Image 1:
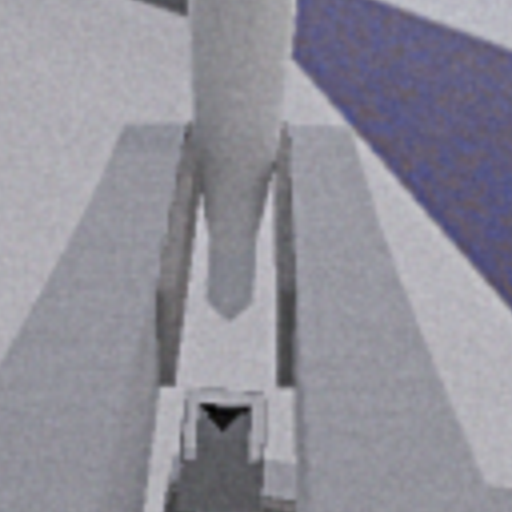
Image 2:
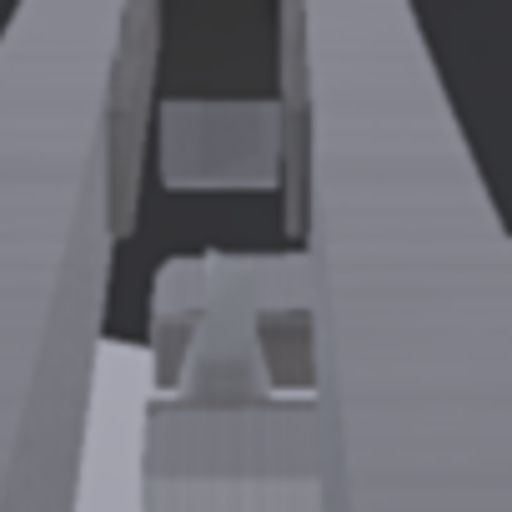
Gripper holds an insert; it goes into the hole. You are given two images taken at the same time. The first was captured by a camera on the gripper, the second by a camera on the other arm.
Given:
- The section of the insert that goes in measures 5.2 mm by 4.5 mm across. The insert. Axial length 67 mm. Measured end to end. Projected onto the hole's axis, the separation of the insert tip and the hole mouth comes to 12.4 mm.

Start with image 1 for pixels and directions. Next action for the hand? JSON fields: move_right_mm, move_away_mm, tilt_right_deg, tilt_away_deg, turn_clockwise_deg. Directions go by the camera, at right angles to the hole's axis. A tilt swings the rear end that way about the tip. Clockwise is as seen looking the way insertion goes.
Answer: {"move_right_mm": -0.1, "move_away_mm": 0.0, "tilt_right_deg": 0, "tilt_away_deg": 0, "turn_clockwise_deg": 0}

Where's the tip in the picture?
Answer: (229, 309)

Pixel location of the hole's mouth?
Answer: (224, 413)

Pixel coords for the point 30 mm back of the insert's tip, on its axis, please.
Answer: (240, 39)

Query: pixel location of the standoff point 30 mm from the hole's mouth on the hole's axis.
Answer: (235, 154)

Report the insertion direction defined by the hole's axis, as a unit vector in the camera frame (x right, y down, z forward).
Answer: [-0.04, 0.98, 0.21]

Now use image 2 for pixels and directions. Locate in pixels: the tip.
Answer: (223, 268)

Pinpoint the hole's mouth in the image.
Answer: (222, 154)

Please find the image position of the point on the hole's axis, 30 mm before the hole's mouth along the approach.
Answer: (224, 417)

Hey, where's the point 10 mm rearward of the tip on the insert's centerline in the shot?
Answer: (223, 355)

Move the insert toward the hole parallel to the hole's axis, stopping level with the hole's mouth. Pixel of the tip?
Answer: (222, 155)

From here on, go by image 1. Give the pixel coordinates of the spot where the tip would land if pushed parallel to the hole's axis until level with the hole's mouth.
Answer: (225, 413)

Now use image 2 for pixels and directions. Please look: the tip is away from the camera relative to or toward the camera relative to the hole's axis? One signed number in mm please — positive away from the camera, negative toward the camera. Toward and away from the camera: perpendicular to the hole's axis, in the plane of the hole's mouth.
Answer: -0.1
